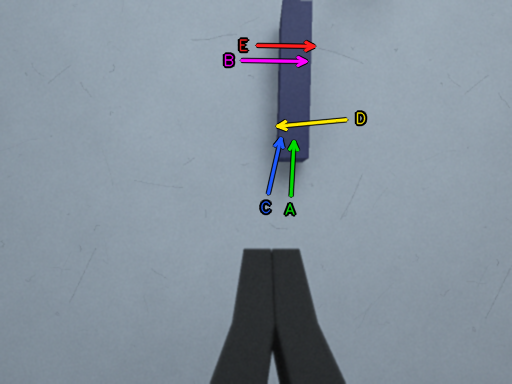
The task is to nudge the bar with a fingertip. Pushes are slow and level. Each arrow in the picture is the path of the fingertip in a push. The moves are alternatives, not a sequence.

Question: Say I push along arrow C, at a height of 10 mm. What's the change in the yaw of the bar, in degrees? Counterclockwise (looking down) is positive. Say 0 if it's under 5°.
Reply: 0

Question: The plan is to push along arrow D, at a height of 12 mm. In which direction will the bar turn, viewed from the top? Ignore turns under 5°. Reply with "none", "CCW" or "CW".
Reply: CW

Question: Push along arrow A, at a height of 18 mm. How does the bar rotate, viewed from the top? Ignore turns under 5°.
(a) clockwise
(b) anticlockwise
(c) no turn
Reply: c
